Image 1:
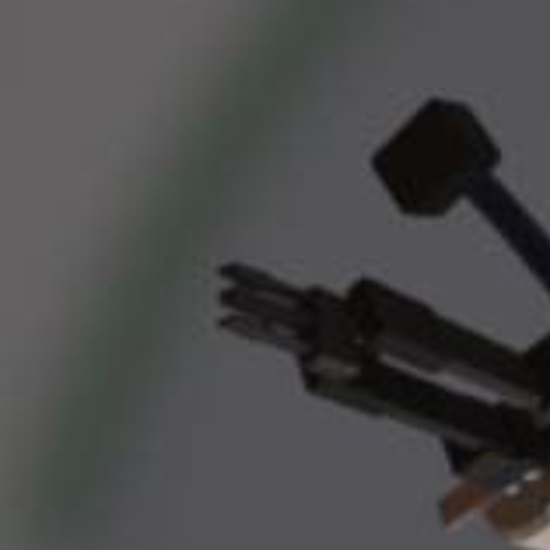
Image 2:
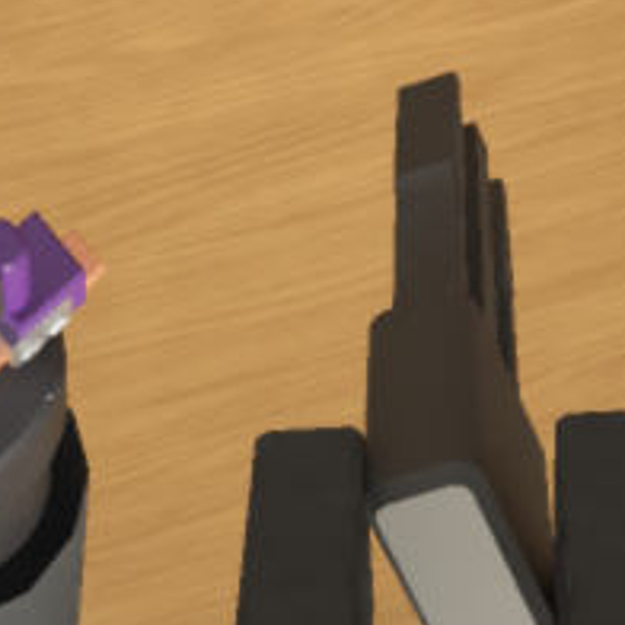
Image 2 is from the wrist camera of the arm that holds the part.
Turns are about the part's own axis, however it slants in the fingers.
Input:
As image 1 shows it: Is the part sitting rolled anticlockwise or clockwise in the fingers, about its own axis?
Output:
clockwise
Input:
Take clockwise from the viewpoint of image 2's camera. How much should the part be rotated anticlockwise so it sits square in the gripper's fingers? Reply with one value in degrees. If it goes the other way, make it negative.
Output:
-18
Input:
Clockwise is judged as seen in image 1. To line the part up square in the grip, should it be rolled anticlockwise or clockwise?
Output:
anticlockwise
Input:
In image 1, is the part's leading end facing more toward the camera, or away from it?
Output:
toward
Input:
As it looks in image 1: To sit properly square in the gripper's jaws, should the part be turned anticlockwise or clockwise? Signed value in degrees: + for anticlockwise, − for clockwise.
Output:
18
